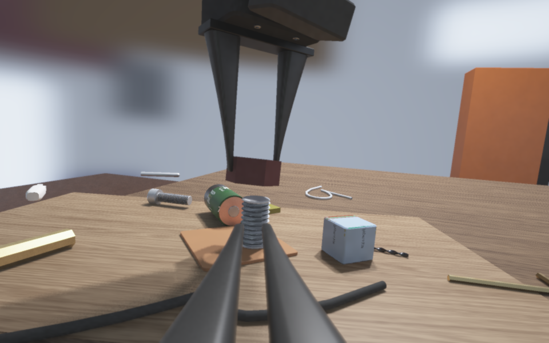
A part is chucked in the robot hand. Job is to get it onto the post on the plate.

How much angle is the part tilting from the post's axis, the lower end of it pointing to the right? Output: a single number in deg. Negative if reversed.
-2.7
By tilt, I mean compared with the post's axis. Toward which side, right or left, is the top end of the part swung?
right
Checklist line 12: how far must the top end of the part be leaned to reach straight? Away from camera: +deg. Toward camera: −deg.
-5.7°
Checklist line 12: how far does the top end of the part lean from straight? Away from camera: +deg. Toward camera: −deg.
5.7°
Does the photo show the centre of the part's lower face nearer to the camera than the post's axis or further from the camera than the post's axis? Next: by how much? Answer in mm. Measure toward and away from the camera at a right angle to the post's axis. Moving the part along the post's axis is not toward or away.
Can't tell exactly from this view: probably between 6.0 mm nearer and 9.0 mm further. I'd look again from closer, or from another side.
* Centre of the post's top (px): (256, 198)
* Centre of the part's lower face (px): (252, 183)
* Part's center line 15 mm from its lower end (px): (253, 165)
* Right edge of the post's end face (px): (269, 199)
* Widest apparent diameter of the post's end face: 26 px
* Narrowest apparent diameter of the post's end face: 6 px
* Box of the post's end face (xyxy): [243, 195, 269, 201]
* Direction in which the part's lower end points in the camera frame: [-0.10, 0.99, 0.03]
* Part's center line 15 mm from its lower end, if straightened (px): (253, 165)
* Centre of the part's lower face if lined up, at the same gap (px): (257, 183)
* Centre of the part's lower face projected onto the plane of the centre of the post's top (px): (251, 198)
